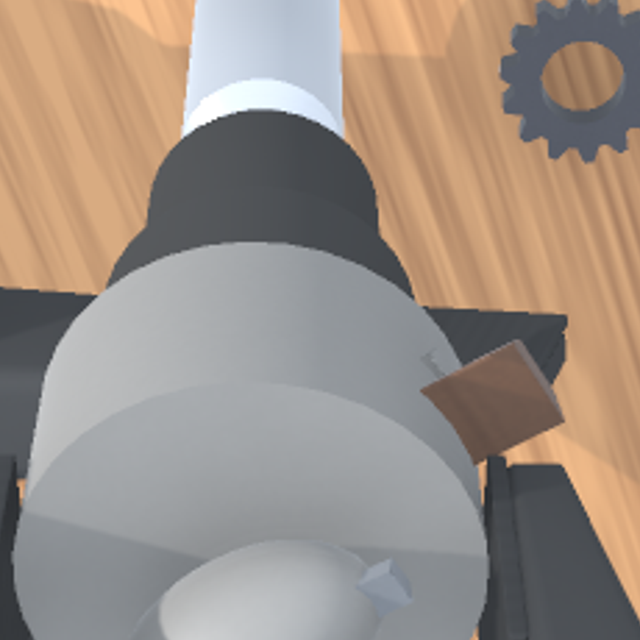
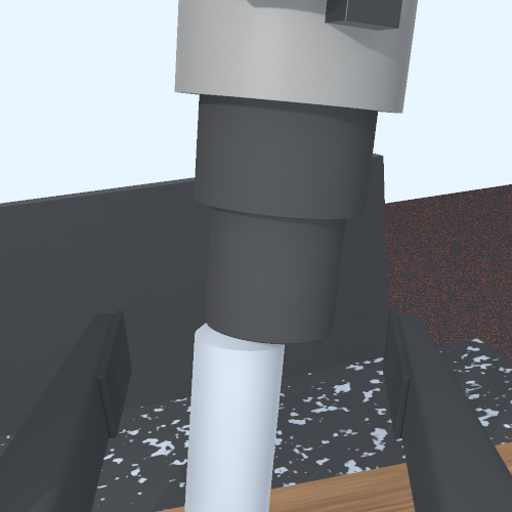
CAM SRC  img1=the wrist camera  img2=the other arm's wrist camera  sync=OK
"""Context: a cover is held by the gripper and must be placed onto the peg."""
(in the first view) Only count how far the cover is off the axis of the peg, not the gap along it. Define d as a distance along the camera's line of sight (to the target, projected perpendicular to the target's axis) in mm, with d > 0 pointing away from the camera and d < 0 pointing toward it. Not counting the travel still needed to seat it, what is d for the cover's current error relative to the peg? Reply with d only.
4.9
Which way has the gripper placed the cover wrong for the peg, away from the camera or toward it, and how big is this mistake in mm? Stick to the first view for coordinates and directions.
Away from the camera, 4.9 mm.
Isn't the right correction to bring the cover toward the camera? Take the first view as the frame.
Yes
